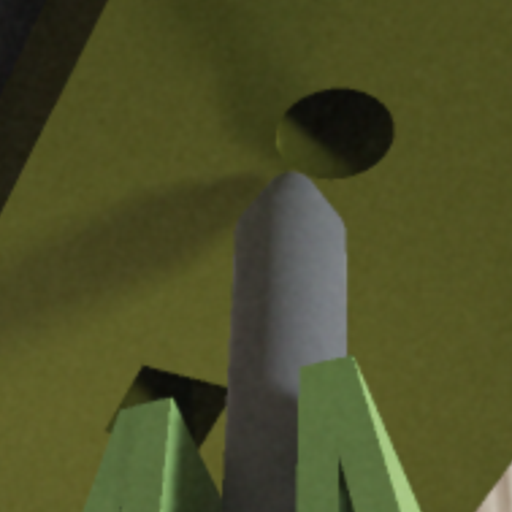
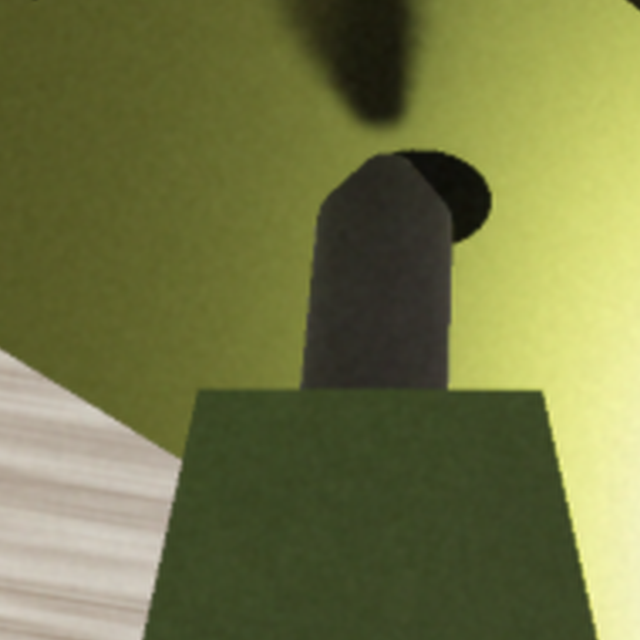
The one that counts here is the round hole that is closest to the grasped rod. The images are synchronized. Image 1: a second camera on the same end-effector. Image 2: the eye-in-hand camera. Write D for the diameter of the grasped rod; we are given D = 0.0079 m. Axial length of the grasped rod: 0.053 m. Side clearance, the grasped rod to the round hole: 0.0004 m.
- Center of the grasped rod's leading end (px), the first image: [291, 188]
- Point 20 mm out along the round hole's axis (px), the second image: [410, 467]
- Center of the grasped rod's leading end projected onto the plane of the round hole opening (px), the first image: [288, 169]
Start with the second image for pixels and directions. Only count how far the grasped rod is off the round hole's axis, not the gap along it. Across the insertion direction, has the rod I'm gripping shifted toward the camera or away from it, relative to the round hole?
It has shifted toward the camera.
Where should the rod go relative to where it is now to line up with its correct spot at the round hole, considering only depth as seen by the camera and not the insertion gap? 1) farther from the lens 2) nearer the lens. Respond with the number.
1
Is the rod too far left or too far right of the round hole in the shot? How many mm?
Left, 2 mm
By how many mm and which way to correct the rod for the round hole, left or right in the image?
2 mm right
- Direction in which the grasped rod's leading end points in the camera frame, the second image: [0.05, -0.51, 0.86]
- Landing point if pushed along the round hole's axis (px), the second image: [389, 149]
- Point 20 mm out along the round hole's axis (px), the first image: [366, 335]
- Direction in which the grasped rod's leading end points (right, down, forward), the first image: [0.02, -0.58, 0.81]
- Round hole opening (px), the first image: [335, 134]
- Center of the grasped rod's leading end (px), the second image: [387, 174]
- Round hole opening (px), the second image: [420, 200]
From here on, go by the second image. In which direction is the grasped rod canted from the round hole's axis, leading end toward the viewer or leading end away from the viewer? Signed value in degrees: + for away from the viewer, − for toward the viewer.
5.8
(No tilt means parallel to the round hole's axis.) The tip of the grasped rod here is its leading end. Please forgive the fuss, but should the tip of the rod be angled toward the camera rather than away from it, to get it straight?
Yes
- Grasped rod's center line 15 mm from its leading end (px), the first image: [288, 345]
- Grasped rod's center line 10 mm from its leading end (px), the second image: [380, 289]
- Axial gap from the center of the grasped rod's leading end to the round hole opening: 2 mm
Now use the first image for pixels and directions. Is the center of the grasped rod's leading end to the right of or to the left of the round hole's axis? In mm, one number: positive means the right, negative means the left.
-4
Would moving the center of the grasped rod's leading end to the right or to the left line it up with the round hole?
Right
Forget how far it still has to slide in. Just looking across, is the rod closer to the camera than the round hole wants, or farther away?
farther away
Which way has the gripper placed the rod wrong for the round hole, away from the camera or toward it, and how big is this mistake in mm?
Away from the camera, 3 mm.
